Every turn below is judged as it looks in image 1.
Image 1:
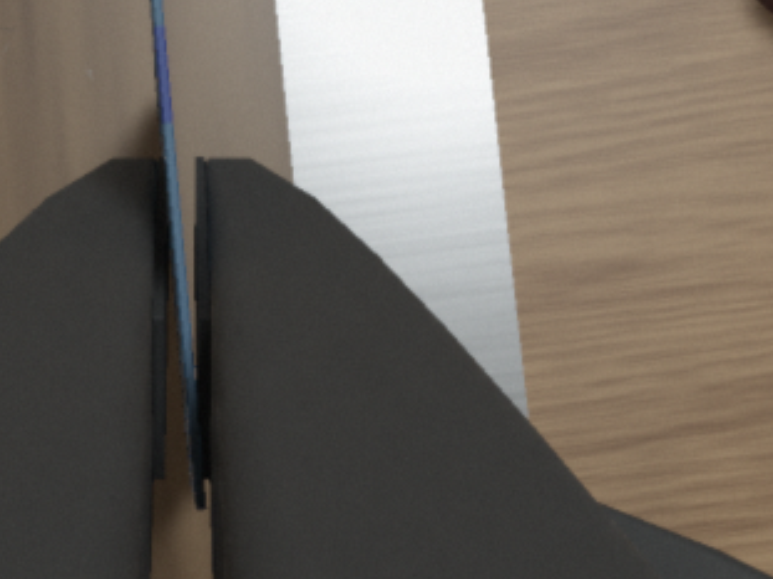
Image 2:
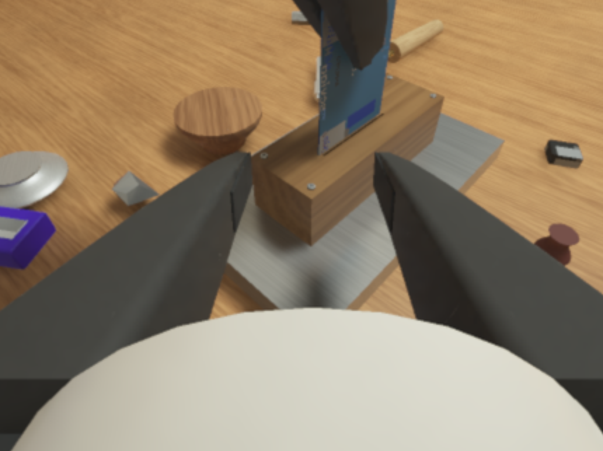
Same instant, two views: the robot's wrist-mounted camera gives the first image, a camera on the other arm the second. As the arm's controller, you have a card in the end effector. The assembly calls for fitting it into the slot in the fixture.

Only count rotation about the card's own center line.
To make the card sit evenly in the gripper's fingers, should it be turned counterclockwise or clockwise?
Clockwise
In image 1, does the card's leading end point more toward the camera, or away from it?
Away
